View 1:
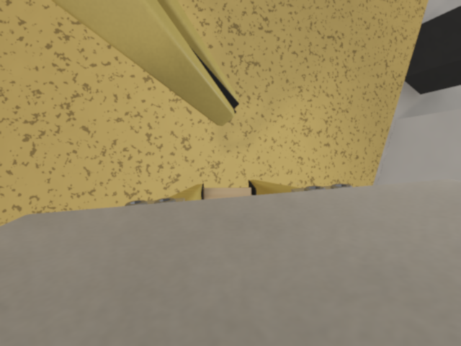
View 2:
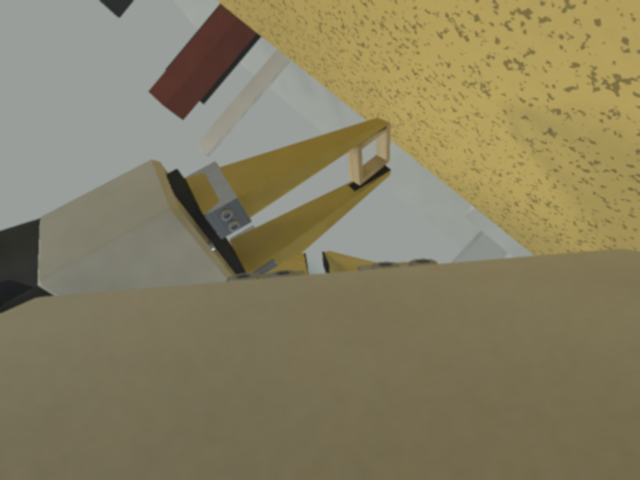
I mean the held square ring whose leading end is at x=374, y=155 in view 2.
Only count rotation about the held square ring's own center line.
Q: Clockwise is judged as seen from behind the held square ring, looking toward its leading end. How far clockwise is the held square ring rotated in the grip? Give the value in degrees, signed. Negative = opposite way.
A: -5
